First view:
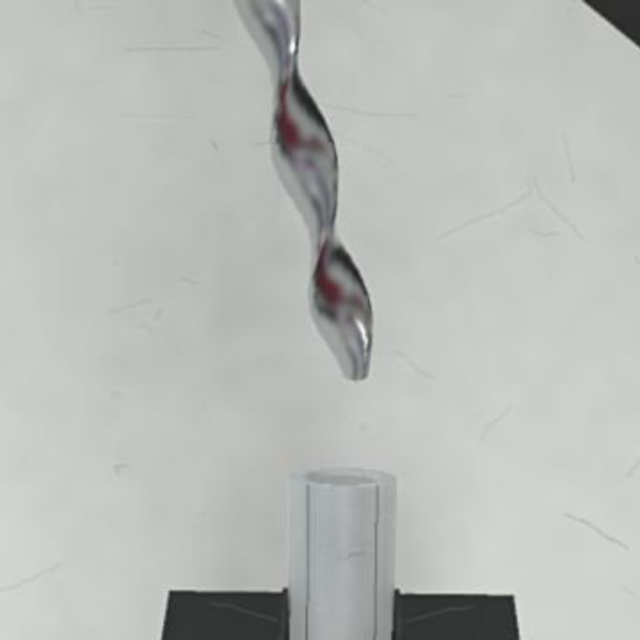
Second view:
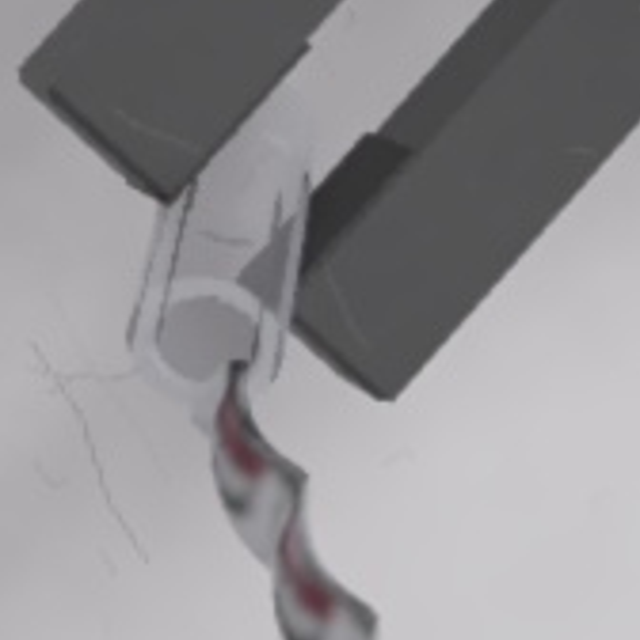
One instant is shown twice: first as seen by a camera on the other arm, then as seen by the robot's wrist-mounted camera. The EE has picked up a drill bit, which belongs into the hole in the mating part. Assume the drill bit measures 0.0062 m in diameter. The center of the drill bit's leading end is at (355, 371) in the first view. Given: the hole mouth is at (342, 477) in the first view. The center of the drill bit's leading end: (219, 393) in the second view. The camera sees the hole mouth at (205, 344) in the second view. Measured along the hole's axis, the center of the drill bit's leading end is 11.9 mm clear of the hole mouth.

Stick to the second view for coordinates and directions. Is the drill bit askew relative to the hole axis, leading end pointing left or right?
Left
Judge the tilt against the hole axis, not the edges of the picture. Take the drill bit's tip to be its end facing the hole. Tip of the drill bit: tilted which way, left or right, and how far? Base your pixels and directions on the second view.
20° to the left
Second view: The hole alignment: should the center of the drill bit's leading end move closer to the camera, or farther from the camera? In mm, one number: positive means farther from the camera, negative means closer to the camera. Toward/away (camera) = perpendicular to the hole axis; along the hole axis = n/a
4.3
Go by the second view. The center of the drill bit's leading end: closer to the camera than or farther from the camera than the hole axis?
Closer
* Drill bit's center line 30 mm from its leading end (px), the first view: (285, 76)
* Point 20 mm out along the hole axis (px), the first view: (344, 290)
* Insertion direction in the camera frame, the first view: [-0.01, 0.99, 0.15]
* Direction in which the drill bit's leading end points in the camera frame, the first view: [0.22, 0.89, 0.40]
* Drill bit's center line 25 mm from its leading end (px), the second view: (319, 606)
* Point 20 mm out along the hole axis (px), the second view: (172, 506)
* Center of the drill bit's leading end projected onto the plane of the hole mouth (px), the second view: (236, 301)
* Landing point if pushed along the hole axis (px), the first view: (354, 484)
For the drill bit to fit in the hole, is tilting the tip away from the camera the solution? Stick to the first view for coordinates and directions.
No
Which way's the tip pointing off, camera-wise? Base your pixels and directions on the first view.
Away from the camera.
